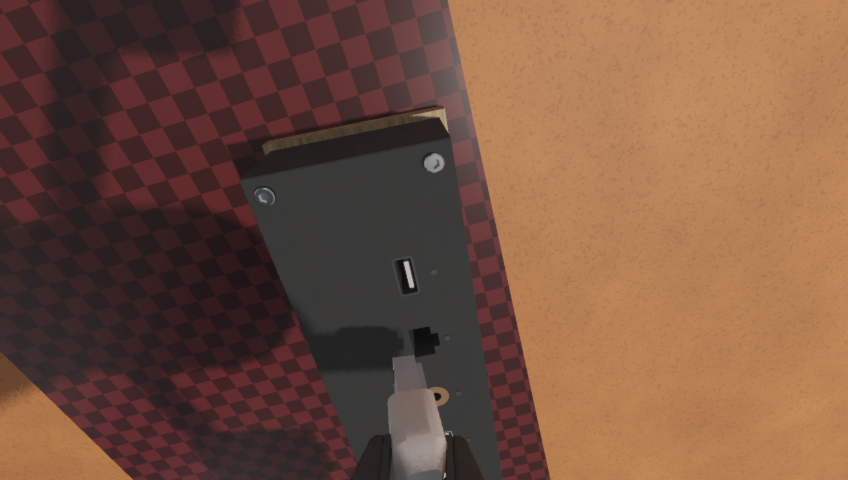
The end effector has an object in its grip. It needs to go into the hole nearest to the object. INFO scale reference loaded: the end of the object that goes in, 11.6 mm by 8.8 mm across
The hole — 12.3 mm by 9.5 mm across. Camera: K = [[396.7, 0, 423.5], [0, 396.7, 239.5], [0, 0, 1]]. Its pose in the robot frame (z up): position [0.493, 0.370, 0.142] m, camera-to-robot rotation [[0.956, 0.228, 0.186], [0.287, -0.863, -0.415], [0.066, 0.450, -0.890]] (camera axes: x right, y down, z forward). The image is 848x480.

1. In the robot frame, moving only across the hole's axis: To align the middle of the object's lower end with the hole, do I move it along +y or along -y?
+y
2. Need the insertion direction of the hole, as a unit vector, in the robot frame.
[0.00, 0.00, -1.00]
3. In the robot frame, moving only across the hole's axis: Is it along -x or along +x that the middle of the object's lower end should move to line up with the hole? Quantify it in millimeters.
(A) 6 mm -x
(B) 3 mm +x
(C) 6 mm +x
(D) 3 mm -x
C
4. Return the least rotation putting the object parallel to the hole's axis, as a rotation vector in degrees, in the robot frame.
[3, -6, 0]
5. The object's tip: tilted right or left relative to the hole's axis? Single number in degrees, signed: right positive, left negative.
-7
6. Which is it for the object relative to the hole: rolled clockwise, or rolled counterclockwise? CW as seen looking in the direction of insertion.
Clockwise
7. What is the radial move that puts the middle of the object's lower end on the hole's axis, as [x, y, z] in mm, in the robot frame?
[6.2, 2.2, 0.0]
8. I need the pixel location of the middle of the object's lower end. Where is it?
(403,370)
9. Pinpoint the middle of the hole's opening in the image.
(422,342)
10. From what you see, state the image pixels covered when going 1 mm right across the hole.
3.0
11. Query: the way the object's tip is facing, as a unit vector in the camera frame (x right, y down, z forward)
[-0.18, -0.42, 0.89]
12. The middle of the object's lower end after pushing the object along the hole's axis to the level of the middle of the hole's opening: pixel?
(402,343)
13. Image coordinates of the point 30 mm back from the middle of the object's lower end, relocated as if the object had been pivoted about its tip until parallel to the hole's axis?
(406,461)
